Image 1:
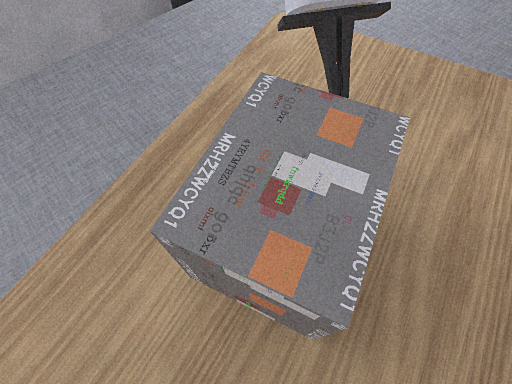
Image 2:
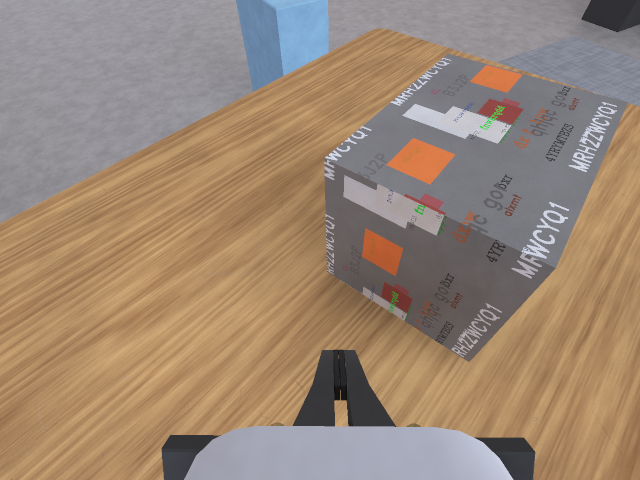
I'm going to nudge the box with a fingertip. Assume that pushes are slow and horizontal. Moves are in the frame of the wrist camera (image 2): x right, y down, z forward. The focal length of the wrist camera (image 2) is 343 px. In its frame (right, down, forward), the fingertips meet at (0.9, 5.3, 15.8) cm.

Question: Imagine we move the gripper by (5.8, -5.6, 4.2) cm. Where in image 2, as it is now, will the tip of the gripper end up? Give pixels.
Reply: (434, 234)

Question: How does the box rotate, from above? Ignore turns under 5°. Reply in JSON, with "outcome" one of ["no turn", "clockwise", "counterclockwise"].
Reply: {"outcome": "no turn"}
